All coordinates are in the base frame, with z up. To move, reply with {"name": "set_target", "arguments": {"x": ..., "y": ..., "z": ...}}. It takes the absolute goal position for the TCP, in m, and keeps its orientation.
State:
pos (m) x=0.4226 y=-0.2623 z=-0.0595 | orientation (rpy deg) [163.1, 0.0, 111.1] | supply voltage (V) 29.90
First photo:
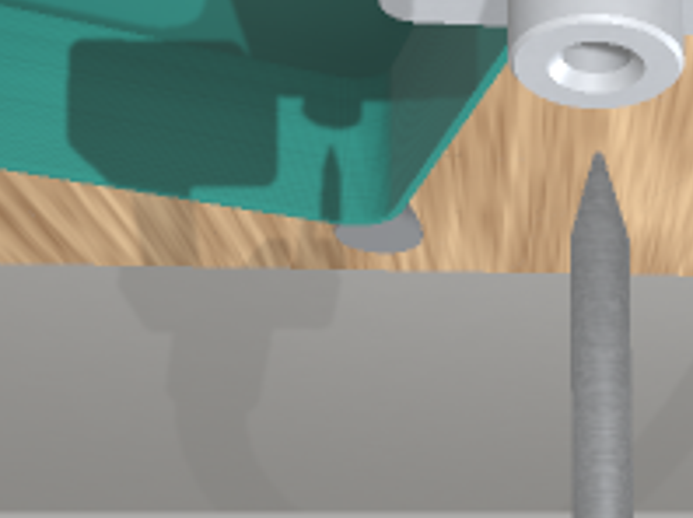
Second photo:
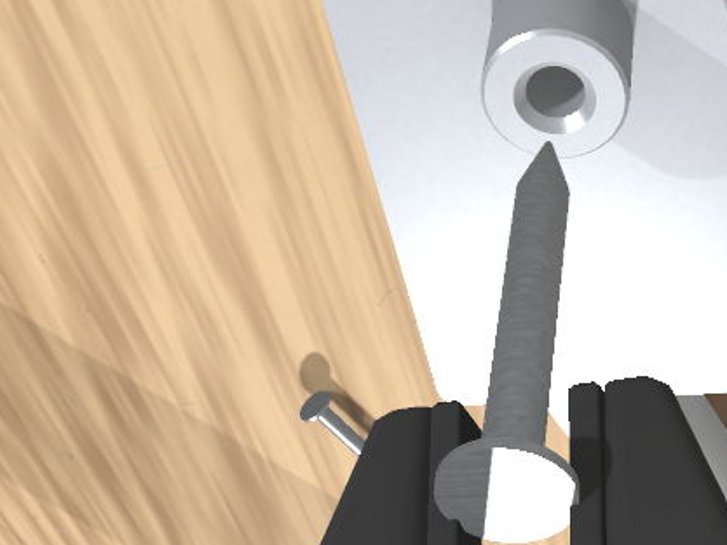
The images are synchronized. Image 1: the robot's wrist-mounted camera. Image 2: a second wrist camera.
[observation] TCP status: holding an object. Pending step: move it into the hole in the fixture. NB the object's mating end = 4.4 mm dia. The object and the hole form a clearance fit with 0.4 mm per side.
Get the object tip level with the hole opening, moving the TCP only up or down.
{"name": "set_target", "arguments": {"x": 0.4226, "y": -0.2623, "z": -0.0663}}
